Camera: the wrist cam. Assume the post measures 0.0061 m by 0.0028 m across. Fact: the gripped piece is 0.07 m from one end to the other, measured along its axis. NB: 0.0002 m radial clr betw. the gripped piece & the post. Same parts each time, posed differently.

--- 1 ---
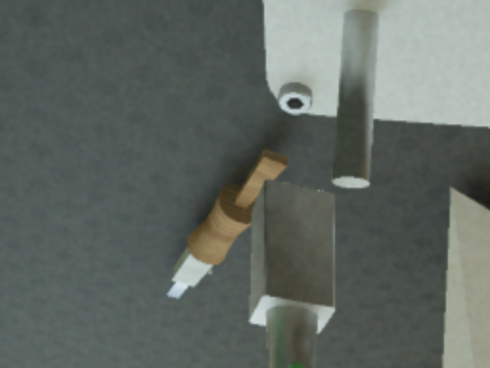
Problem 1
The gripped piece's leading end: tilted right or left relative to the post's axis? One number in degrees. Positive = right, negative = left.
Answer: -4
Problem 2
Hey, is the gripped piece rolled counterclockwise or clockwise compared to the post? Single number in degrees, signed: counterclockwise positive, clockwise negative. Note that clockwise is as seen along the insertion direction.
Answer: -17
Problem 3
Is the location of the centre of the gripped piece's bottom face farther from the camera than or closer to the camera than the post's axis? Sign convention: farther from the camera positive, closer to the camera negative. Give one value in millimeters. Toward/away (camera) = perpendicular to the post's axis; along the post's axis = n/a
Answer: 4.2
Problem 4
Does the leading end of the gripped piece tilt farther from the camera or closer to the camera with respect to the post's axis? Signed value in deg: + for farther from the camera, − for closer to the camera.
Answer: 5
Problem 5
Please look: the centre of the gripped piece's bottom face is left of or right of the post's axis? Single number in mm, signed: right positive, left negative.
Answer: -9.4
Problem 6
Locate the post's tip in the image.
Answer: (350, 182)

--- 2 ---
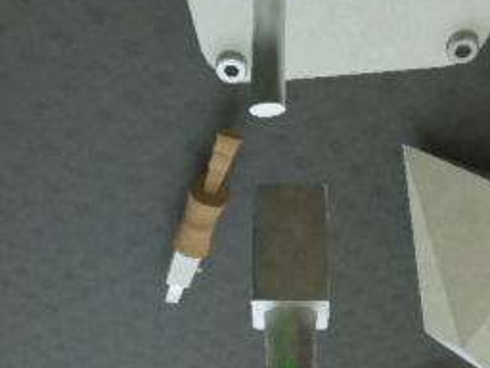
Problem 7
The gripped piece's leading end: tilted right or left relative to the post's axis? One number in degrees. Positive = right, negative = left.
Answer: 0
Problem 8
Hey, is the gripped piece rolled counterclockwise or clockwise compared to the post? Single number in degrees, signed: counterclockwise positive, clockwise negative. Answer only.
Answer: -7
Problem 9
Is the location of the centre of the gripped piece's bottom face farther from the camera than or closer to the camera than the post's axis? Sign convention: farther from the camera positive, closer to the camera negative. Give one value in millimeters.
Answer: -0.6
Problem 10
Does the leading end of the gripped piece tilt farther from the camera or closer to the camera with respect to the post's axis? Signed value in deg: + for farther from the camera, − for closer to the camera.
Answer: 0
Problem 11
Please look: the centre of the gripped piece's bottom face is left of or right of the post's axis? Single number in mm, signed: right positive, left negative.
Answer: 4.1
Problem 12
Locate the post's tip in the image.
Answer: (267, 109)

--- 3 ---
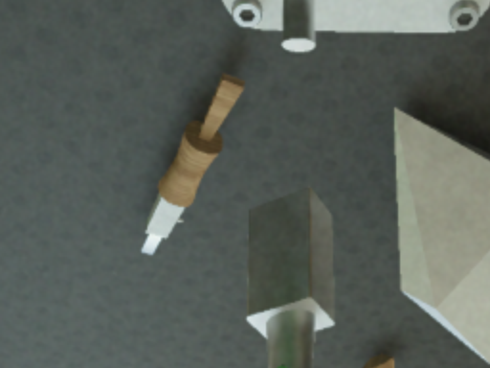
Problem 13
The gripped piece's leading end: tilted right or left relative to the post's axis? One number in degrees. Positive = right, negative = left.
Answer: 0
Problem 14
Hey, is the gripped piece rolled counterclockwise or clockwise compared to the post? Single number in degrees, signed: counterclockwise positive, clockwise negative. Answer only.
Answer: 29
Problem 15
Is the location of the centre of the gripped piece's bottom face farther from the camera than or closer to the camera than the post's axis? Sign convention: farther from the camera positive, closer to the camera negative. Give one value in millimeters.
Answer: -0.9
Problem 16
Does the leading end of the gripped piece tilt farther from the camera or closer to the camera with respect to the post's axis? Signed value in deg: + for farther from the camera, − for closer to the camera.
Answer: 3
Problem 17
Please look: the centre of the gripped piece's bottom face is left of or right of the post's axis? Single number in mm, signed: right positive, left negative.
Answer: -1.3
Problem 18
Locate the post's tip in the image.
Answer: (298, 45)
